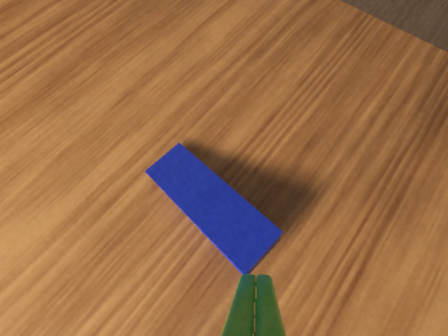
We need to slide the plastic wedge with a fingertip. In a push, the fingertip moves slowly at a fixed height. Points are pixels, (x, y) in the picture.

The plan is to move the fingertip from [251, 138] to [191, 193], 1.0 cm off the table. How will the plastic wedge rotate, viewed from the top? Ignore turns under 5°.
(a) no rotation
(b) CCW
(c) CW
b
